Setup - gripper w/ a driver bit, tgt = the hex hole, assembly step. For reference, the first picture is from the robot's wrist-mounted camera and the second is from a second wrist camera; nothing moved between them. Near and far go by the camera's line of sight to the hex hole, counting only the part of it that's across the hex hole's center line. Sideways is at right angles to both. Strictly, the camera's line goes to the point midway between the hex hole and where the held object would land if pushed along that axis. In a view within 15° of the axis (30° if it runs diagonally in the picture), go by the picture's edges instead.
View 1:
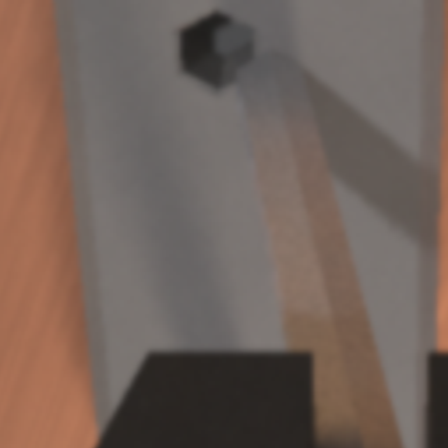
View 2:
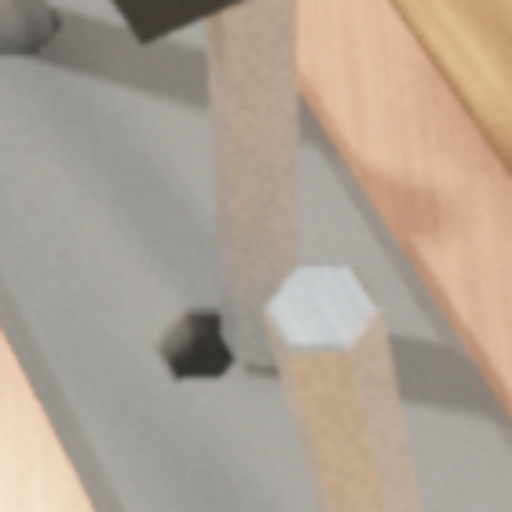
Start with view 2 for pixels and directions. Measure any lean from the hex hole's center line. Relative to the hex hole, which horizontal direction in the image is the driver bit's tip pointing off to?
Left

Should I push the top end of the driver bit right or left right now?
Left

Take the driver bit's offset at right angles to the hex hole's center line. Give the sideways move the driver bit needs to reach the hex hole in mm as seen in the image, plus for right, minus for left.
-3.5 mm
